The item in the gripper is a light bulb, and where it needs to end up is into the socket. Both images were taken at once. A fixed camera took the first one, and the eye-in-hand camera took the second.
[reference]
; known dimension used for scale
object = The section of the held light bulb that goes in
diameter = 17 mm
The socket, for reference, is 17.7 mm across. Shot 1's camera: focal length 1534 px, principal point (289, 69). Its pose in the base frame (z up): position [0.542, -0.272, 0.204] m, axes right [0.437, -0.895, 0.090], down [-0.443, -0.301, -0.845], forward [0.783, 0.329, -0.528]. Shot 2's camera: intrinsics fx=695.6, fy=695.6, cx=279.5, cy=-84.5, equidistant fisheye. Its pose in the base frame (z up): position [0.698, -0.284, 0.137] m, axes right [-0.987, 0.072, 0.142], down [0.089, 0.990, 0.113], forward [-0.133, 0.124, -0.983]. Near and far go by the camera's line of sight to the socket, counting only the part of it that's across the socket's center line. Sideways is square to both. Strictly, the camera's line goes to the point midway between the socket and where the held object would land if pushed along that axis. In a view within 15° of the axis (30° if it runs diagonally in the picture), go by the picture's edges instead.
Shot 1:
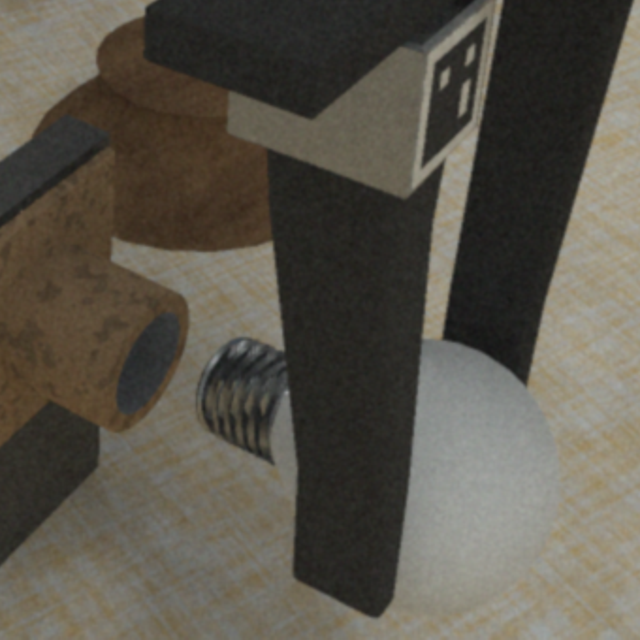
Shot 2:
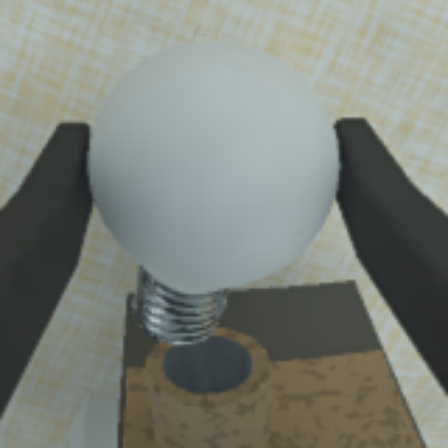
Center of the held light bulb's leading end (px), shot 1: (229, 384)
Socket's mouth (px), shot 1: (148, 363)
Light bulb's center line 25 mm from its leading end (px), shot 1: (348, 439)
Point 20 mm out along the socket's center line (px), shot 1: (254, 416)
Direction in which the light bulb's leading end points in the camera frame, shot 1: [-0.74, -0.20, 0.65]
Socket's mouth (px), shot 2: (207, 363)
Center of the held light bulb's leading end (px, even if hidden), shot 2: (175, 312)
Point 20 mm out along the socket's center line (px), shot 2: (203, 286)
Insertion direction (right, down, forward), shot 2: [-0.01, 0.99, 0.11]
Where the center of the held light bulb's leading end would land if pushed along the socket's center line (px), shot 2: (179, 358)
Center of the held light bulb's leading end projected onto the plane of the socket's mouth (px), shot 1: (167, 353)
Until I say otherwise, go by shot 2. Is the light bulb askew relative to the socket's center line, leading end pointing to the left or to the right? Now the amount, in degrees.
Left, 11°
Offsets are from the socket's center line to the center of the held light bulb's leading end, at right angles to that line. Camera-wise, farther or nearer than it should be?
Farther
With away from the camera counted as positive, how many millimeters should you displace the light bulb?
-2.0 mm
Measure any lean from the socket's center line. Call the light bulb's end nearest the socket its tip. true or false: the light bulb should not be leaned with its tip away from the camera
true
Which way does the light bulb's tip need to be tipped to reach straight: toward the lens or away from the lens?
Toward the lens, by 14°.
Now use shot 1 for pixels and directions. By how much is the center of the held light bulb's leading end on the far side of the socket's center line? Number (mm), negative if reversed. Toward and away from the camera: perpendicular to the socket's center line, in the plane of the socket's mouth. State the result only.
5.1
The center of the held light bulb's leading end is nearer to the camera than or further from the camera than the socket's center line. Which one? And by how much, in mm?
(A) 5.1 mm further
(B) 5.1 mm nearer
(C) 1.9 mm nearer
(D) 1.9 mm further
A
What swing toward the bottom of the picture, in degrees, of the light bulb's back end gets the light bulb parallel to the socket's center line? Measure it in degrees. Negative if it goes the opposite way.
1
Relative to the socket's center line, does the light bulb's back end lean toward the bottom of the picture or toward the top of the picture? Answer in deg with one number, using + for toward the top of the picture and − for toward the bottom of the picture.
1
